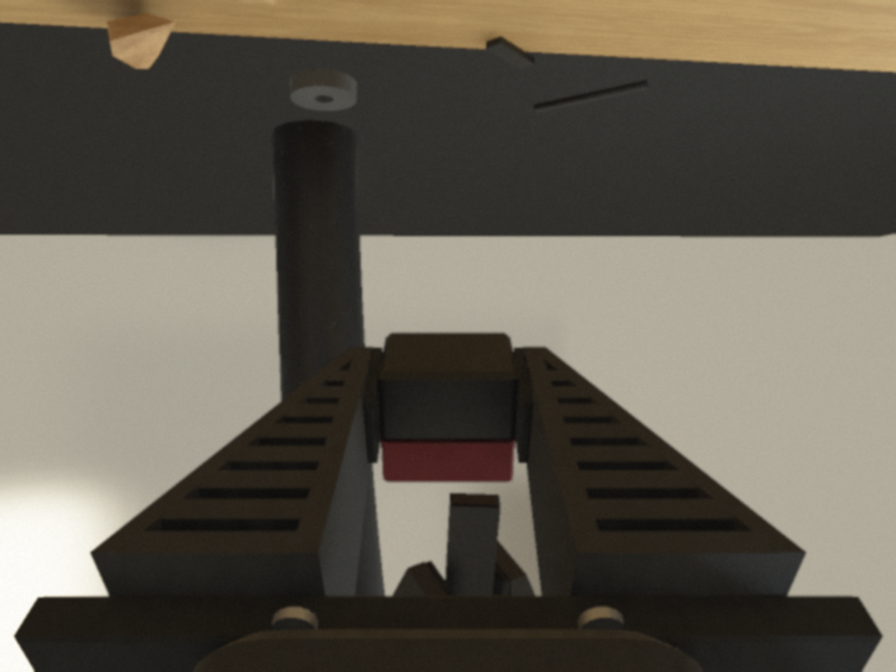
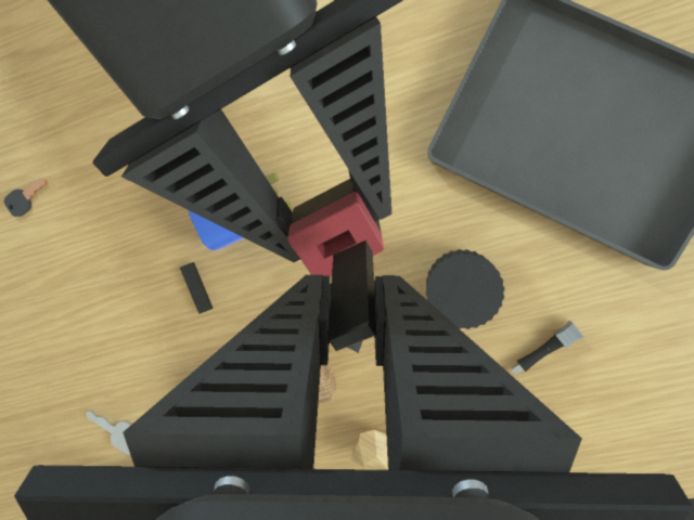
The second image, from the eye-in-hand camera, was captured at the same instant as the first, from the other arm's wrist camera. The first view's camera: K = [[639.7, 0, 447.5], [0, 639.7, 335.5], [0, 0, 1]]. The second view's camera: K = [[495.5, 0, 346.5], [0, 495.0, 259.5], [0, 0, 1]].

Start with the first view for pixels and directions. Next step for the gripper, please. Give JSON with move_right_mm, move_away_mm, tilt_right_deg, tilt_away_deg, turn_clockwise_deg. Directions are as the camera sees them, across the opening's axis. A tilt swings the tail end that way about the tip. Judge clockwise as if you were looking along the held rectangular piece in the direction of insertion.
{"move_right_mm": -5.8, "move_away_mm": 0.4, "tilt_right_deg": 3, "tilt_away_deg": 0, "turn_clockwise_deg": 0}
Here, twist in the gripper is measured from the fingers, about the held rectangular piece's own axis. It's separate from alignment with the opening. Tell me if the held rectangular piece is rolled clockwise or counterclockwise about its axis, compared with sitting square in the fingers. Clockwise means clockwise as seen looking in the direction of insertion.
Counterclockwise
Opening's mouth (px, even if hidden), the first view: (447, 454)
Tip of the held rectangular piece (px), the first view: (475, 498)
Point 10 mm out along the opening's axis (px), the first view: (447, 493)
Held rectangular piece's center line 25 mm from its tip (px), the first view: (468, 585)
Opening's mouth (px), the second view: (336, 244)
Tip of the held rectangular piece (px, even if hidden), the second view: (352, 252)
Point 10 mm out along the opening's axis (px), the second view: (336, 260)
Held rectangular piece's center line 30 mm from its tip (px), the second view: (352, 314)
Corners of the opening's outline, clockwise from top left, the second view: (315, 246), (348, 229), (356, 243), (324, 259)
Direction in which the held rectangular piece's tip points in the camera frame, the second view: [0.01, -0.52, 0.86]
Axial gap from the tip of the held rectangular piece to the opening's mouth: 11 mm
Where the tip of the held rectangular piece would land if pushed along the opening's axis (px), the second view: (351, 235)
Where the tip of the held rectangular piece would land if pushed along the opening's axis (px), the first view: (476, 456)
